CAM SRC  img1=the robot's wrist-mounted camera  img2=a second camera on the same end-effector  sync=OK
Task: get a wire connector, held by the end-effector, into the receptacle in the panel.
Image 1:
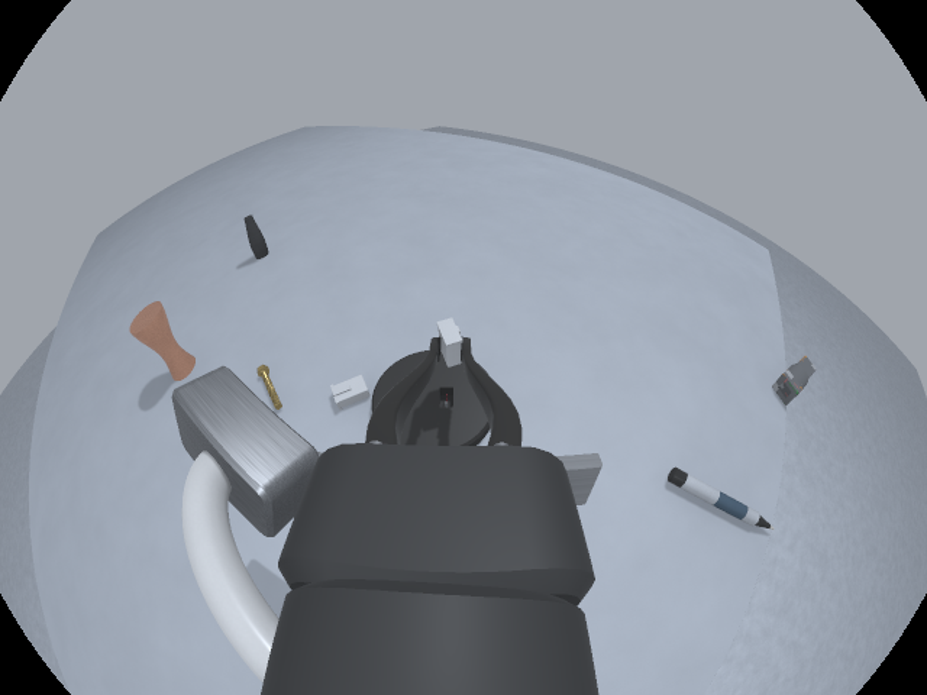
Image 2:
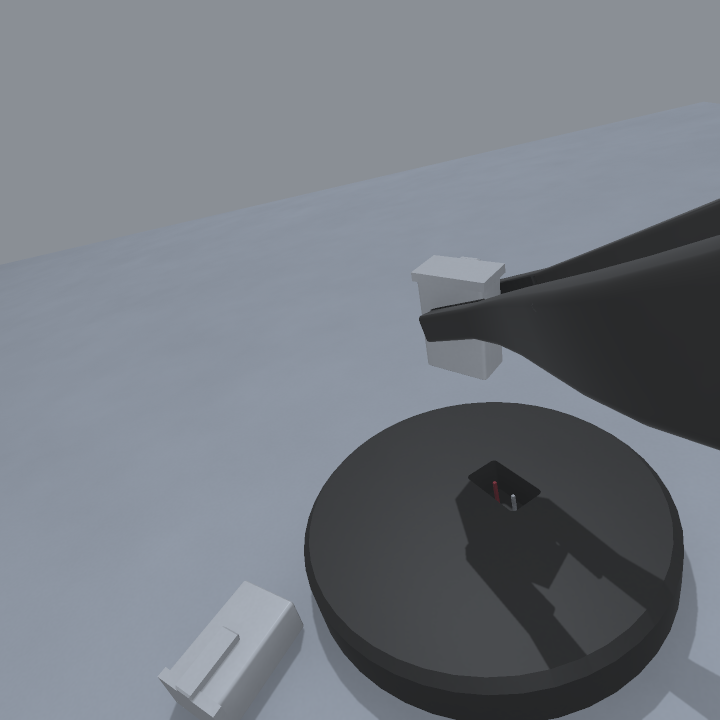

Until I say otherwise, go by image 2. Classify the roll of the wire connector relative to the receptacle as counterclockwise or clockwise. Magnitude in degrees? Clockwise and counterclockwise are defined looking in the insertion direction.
21° counterclockwise
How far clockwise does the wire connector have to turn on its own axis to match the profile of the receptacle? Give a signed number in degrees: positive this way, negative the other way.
21
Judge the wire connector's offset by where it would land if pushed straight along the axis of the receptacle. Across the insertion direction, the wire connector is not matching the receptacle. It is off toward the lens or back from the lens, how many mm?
Back from the lens, 11.4 mm.
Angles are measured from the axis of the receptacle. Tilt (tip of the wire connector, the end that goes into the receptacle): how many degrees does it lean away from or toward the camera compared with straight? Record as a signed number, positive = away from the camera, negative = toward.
6°
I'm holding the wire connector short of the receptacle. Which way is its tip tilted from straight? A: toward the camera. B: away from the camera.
B
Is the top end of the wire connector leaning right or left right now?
Right
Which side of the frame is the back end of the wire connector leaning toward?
Right
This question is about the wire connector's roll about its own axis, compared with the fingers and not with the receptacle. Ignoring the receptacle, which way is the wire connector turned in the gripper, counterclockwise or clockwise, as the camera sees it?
It's turned counterclockwise in the gripper.
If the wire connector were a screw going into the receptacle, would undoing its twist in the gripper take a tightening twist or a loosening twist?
It would take a tightening twist of 21 degrees.
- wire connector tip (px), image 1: (450, 355)
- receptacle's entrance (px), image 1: (446, 397)
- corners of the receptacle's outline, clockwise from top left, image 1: (439, 387), (453, 387), (453, 407), (438, 407)
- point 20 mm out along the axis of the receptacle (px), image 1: (444, 378)
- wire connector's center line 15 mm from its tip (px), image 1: (449, 340)
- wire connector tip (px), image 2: (464, 363)
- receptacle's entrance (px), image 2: (502, 484)
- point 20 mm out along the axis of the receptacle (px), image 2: (492, 414)
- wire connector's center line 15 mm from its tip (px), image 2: (459, 305)
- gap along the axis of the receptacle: 27.0 mm
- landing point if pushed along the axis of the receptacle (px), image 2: (480, 454)
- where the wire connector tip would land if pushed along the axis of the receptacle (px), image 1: (451, 382)
